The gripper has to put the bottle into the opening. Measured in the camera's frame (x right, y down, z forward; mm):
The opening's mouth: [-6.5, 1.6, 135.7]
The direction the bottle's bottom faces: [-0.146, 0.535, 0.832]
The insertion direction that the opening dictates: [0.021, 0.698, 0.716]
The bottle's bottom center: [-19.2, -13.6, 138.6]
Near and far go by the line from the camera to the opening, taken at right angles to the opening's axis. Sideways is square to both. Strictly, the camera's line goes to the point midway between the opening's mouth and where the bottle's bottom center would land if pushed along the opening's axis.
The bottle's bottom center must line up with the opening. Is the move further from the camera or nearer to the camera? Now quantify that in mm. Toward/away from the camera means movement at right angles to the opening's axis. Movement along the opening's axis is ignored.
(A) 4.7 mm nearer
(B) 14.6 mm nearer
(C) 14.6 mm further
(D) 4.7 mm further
B

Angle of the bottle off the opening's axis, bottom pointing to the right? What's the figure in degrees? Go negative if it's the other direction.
-8

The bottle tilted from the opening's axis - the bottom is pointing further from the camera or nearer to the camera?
Further

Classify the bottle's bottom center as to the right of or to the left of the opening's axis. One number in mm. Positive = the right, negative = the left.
-10.5
